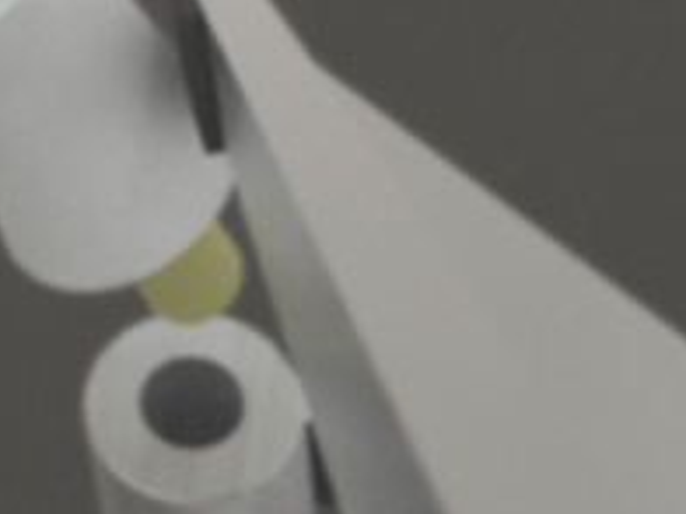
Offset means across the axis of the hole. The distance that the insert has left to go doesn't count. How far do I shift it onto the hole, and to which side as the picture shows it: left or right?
1.9 mm to the left
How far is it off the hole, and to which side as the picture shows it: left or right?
1.9 mm to the right
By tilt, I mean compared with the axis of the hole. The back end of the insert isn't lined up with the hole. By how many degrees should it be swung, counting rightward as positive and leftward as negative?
+20°
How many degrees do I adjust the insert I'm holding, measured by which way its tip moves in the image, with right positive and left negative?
-20°
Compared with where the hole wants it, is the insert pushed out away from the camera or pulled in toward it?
Pushed out
